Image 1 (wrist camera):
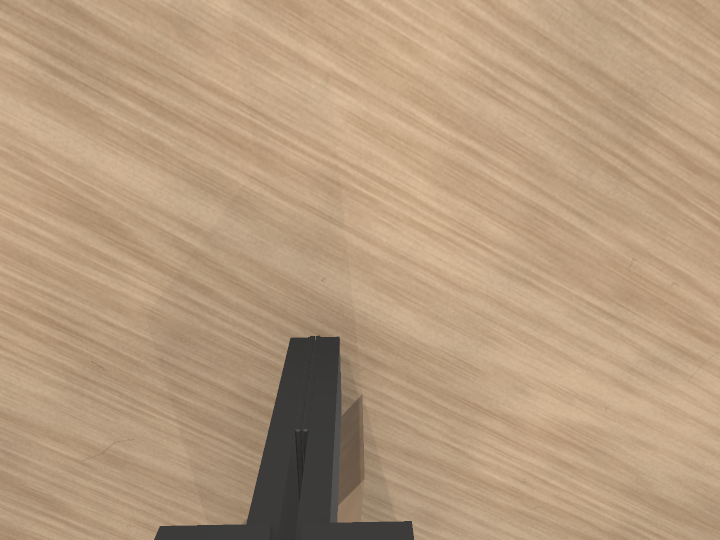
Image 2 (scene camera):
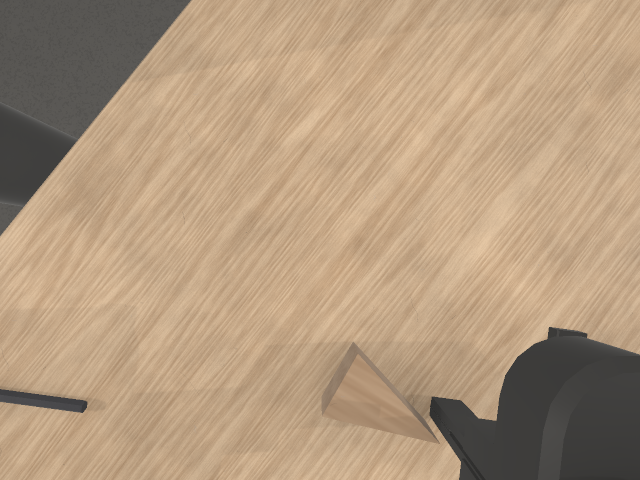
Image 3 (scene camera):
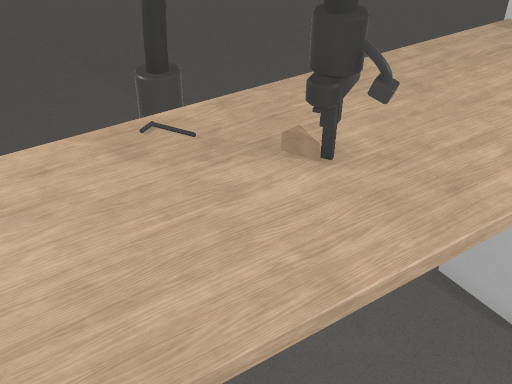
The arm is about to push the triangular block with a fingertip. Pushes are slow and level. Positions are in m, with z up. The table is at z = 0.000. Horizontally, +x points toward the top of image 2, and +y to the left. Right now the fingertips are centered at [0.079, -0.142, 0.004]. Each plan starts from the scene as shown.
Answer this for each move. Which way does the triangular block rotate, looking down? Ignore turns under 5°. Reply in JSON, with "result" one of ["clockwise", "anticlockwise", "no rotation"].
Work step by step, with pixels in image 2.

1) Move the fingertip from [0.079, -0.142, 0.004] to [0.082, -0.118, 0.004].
Center of mass: [369, 394]
Path: [444, 407] to [404, 401]
Looking along the push, its line passes 0.005 m left of the center of mass.
Pushing on the left turns it clockwise.
Answer: {"result": "clockwise"}

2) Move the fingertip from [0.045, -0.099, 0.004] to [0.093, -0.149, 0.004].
Center of mass: [369, 394]
Path: [373, 463] to [455, 382]
Looking along the push, its line passes 0.035 m right of the center of mass.
Pushing on the right turns it counterclockwise.
Answer: {"result": "anticlockwise"}

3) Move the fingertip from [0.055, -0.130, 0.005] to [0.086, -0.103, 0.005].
Center of mass: [369, 394]
Path: [424, 447] to [379, 395]
Looking along the push, its line passes 0.003 m right of the center of mass.
The fingertip meets that side 54° from head-on, so it slides along it, and the force ends up right of the center of mass.
That turns it counterclockwise.
Answer: {"result": "anticlockwise"}

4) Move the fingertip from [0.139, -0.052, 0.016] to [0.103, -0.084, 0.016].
Center of mass: [369, 394]
Path: [294, 309] to [350, 372]
The line of the push goes through the center of mass.
That leaves almost no lever to turn it.
Answer: {"result": "no rotation"}
